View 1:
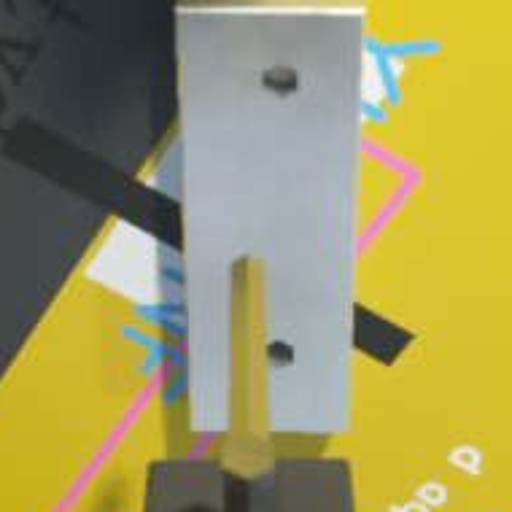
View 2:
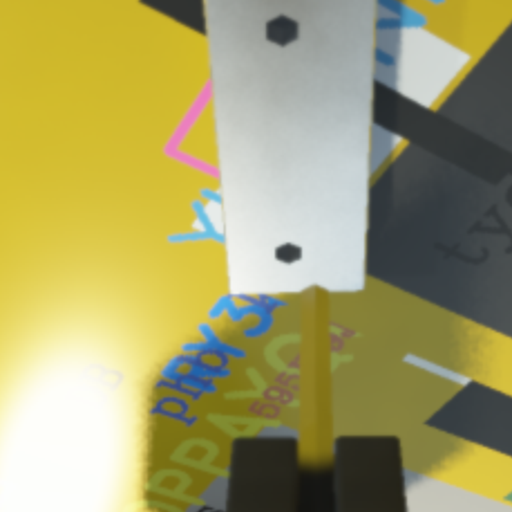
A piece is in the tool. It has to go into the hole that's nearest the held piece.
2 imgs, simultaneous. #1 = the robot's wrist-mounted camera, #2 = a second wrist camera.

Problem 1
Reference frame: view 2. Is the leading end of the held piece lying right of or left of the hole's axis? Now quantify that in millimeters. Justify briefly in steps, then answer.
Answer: Tip at [314, 294], hole at [288, 253]
Gap along the axis ≈ 27.9 mm
Pushed straight in, it lands at [309, 189]
Its miss has a component of 23.4 px right
Scale that way ≈ 4.98 px/mm
Offset = 23.4 / 4.98 = 4.7 mm
So: Right, 4.7 mm

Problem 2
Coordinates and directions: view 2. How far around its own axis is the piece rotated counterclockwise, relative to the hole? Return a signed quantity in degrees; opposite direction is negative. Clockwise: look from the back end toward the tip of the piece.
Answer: 0

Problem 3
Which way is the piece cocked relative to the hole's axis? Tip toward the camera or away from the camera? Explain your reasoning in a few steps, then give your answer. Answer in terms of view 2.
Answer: If it were straight, the piece would be seen about 46° from end-on
It's seen about 40° from end-on
Its back end leans 46 - 40 = 6° toward the camera, so its tip points away from the camera
So: Away

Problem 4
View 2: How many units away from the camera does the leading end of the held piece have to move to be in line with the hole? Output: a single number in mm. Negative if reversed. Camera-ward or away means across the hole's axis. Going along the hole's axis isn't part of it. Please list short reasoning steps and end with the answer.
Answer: View 2: tip at [314, 294], hole at [288, 253]
View 1: tip at [247, 268], hole at [280, 81]
Let g be the gap along the axis, d the offset away from view 2's camera, and s the offset to the right in view 2
s ≈ 4.7 mm
In view 2 it looks 7.1 mm out along the axis: 0.69 g + 0.72 d - 0.01 s = 7.1
In view 1 it looks 26.0 mm out along the axis: 0.37 g - 0.93 d - 0.01 s = 26.0
Solving: g = 28.0 mm, d = -16.9 mm
So: 16.9

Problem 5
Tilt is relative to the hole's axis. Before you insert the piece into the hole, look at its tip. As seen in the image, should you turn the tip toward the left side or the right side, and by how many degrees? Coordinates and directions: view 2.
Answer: The left side, 2 degrees
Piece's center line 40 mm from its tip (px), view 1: [249, 506]
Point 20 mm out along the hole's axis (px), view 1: [280, 135]
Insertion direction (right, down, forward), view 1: [0.02, -0.40, 0.92]
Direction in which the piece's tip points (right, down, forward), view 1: [-0.01, -0.50, 0.87]
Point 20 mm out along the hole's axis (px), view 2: [289, 327]
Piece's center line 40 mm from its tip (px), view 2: [316, 494]
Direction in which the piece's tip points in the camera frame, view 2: [-0.01, -0.50, 0.87]
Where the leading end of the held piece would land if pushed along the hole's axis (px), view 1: [251, 176]
